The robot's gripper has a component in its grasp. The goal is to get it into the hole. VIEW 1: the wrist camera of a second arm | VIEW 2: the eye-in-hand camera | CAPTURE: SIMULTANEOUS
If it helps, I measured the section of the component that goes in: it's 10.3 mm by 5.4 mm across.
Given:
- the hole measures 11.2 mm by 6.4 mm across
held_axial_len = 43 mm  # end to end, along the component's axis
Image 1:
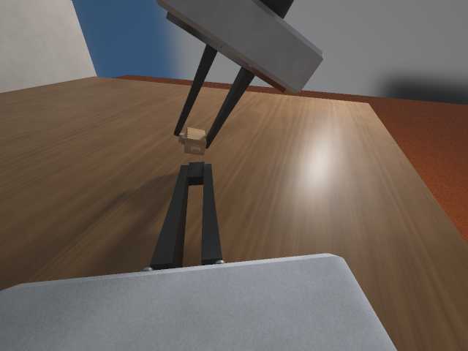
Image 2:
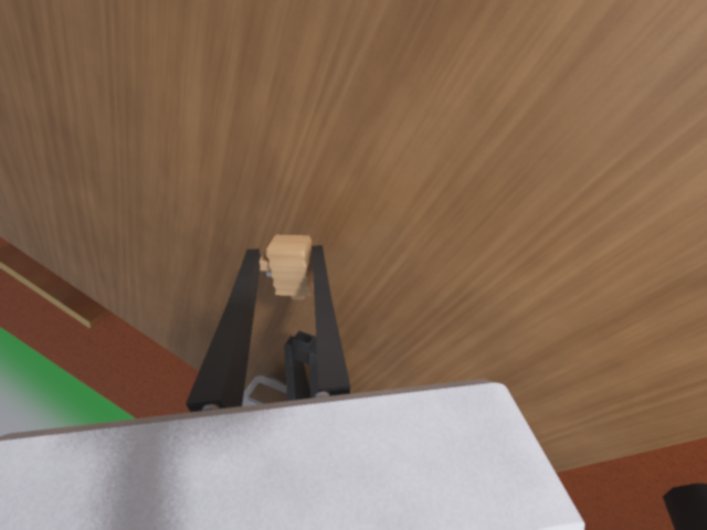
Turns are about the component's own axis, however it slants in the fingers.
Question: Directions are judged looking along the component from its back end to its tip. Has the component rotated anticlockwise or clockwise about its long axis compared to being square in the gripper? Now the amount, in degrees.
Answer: 14.0° clockwise
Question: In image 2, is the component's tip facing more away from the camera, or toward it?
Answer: away
